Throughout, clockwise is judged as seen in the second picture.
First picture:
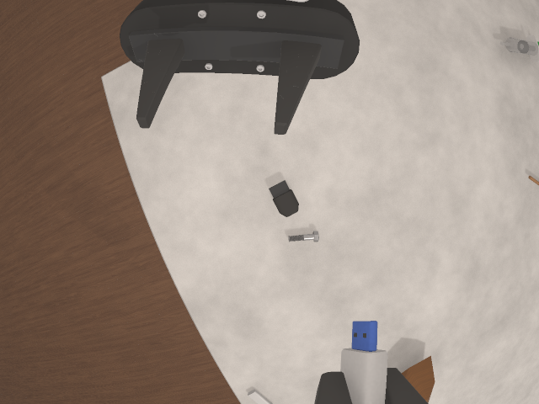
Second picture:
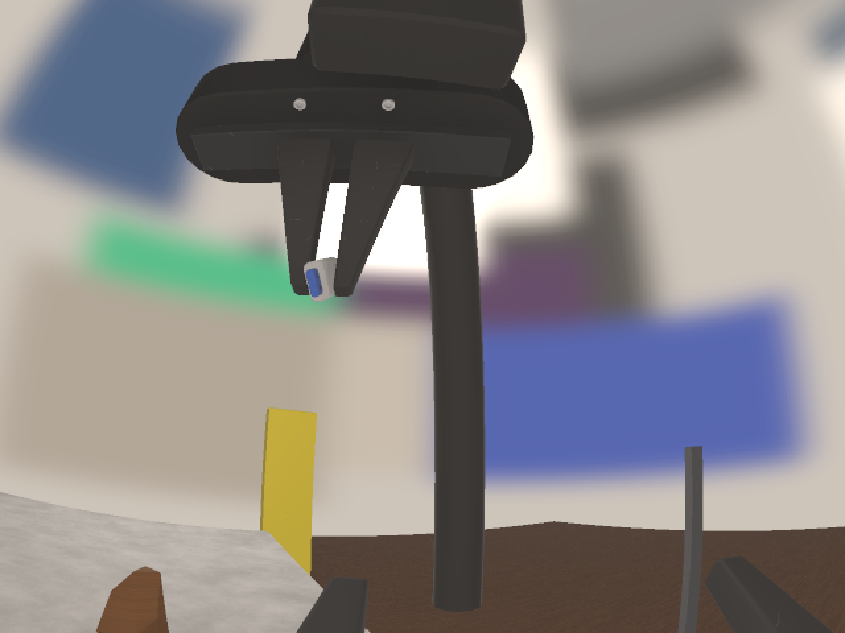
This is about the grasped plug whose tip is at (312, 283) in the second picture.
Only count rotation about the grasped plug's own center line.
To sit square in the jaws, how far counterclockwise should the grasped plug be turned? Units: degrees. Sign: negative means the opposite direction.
-15.6
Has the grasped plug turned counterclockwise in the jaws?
yes
